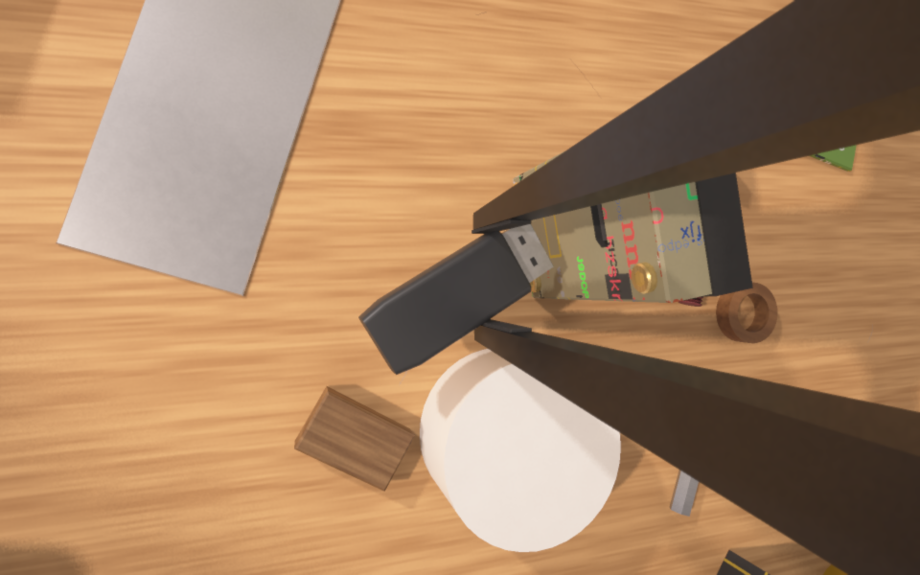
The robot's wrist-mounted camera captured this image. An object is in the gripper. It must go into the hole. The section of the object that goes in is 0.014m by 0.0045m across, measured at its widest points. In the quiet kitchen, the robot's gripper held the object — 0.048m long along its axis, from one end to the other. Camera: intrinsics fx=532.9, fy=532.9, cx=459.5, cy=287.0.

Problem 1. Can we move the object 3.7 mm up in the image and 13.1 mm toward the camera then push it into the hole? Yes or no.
No. Swing the object's back end 21.1° up in the image, pivoting on its tip. Then make that move, and push it straight in.
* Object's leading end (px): (537, 243)
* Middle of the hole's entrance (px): (597, 217)
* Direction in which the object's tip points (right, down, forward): [0.82, -0.52, 0.25]
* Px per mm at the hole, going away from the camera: 2.3
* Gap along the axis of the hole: 10.2 mm
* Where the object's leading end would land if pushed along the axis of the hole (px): (572, 236)
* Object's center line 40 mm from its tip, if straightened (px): (383, 269)
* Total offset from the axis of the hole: 13.6 mm
